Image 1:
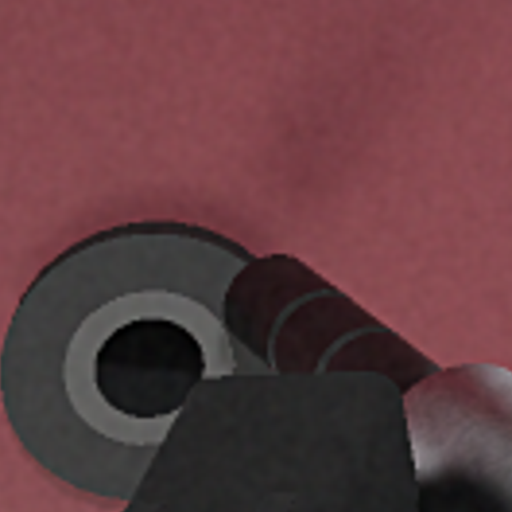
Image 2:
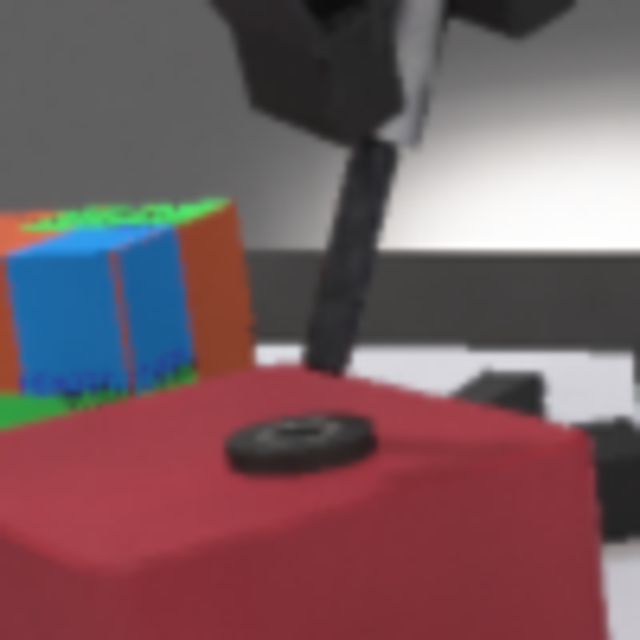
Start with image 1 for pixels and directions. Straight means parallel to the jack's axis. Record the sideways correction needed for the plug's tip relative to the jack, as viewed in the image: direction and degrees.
Right, 21.9°

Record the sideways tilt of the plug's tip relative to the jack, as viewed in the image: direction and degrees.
Left, 21.9°

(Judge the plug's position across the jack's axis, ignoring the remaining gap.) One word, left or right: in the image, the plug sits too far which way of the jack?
right

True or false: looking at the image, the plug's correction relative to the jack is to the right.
False

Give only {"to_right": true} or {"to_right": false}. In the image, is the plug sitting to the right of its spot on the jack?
{"to_right": true}

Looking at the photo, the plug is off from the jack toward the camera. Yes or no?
Yes
